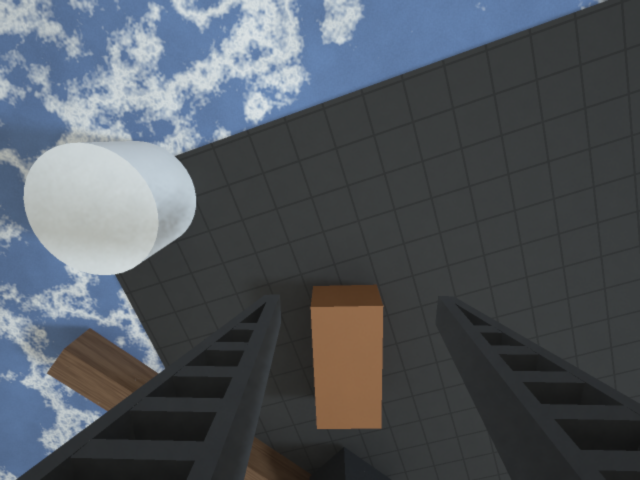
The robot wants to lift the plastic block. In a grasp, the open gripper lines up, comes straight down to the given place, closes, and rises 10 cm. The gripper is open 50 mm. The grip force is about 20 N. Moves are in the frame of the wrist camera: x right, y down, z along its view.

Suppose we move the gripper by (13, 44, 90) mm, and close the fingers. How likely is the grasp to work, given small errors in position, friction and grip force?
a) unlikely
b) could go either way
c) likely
a

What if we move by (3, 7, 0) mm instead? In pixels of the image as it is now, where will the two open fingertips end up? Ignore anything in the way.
(289, 329) and (445, 330)

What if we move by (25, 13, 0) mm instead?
(356, 349) and (513, 351)
